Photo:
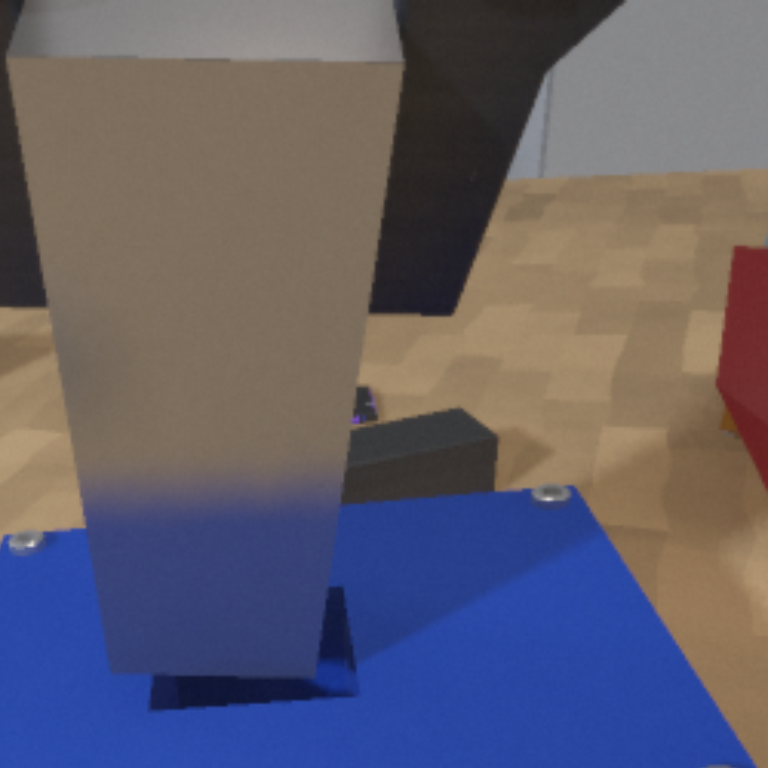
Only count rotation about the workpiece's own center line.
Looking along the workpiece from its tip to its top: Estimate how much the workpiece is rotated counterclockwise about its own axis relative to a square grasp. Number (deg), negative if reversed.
0
